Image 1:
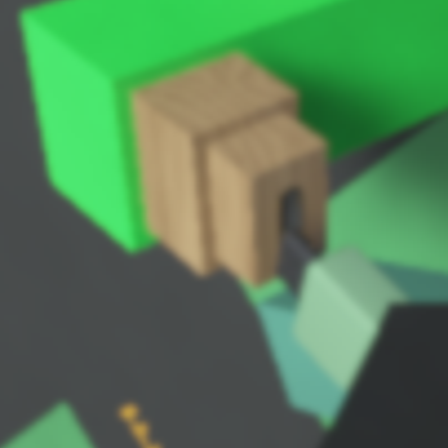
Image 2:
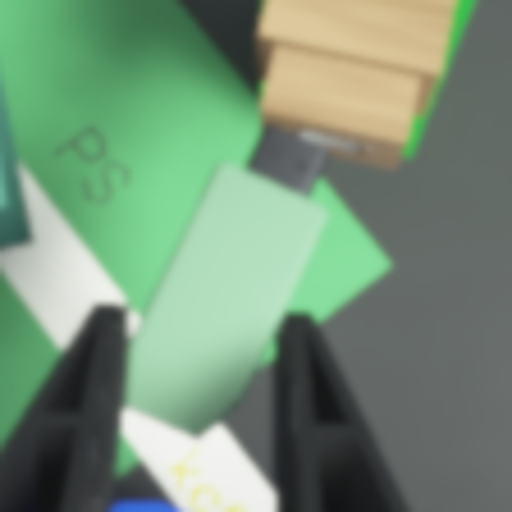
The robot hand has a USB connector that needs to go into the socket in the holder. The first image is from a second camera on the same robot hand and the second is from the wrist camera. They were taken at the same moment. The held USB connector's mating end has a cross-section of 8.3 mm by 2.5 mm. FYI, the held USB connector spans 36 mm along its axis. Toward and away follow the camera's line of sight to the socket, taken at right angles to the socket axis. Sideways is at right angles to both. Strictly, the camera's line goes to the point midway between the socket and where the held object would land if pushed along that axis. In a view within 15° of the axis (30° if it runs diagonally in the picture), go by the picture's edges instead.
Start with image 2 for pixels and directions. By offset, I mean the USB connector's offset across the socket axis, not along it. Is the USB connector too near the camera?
Yes
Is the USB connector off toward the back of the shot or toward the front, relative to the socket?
Toward the front
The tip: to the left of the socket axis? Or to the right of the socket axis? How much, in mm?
3.7 mm left
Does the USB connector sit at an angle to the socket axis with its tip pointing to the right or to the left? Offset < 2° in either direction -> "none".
Right
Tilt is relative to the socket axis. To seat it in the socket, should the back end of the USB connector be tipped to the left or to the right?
right
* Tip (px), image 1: (285, 251)
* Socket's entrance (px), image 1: (291, 217)
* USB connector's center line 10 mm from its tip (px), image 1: (338, 306)
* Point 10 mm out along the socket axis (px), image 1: (345, 259)
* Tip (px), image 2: (298, 137)
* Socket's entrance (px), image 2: (330, 141)
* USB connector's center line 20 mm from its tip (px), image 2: (224, 294)
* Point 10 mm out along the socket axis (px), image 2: (312, 223)
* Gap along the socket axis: 0.9 mm
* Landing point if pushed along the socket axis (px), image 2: (300, 129)
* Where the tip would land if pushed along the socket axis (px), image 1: (280, 247)
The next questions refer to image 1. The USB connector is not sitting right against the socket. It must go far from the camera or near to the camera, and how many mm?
Near to the camera, by 1.9 mm.
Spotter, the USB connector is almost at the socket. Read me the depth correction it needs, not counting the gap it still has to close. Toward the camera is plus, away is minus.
+1.9 mm
